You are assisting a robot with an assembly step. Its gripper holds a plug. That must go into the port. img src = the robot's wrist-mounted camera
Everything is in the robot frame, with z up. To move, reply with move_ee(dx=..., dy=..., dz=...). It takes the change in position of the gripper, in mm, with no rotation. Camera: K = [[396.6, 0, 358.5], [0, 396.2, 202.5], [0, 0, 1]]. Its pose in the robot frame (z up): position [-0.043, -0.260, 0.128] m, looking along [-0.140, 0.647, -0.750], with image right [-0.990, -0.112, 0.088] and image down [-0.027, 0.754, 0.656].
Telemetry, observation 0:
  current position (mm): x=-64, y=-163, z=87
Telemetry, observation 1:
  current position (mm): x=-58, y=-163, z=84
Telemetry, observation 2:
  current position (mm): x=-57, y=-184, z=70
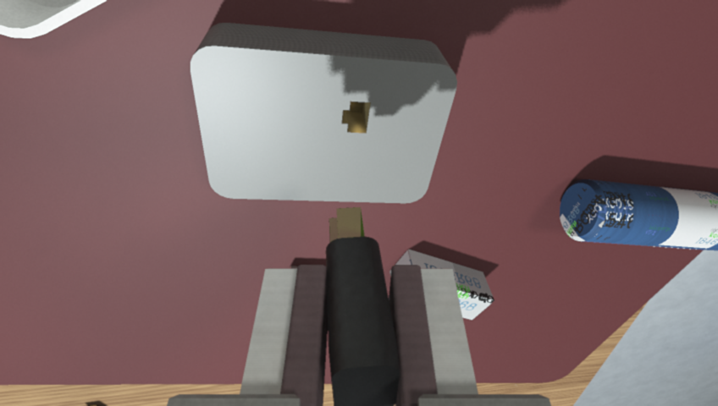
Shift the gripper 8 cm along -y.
move_ee(dx=0, dy=-80, dz=0)

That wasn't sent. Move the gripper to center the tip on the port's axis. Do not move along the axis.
move_ee(dx=-5, dy=-11, dz=0)
